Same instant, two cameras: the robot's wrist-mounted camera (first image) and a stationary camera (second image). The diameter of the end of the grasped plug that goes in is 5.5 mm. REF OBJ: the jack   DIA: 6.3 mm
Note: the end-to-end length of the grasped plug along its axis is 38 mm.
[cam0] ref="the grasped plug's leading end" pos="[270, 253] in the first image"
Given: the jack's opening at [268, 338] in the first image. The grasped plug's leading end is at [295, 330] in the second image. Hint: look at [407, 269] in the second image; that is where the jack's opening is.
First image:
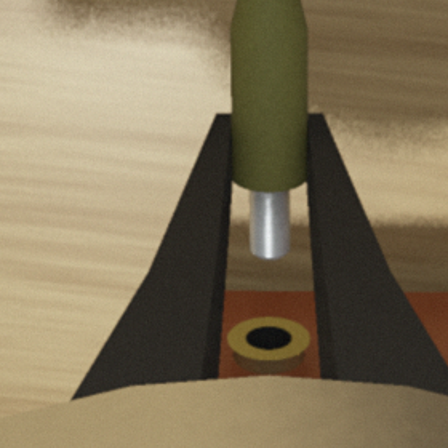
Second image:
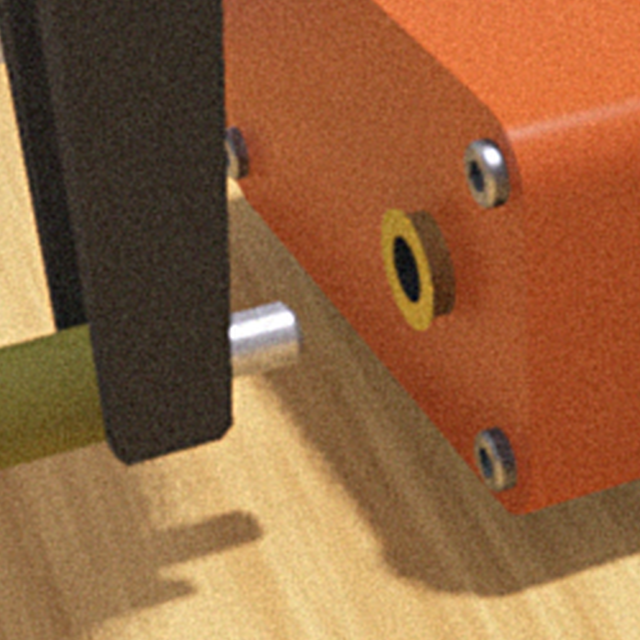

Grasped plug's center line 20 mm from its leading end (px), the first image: [269, 113]
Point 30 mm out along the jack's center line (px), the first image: [268, 126]
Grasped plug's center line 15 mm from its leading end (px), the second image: [130, 373]
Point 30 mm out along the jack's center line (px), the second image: [78, 354]
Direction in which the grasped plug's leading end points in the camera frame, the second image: [0.89, -0.23, 0.40]
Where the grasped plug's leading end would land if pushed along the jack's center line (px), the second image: [408, 300]
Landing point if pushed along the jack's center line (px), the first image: [270, 325]
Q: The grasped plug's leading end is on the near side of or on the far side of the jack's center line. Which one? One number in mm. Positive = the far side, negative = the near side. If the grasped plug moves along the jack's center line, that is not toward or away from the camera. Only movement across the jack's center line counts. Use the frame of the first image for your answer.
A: +3.3
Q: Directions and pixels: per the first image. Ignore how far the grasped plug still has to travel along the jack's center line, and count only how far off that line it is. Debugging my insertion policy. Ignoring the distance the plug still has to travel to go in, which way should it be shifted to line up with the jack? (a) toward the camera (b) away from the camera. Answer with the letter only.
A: a
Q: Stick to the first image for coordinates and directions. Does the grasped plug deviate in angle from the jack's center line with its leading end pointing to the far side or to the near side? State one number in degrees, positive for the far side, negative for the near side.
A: 0
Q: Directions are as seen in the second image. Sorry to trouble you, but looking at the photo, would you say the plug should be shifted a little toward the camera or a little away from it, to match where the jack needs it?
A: toward
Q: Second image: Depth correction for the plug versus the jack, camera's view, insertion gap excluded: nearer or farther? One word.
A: nearer
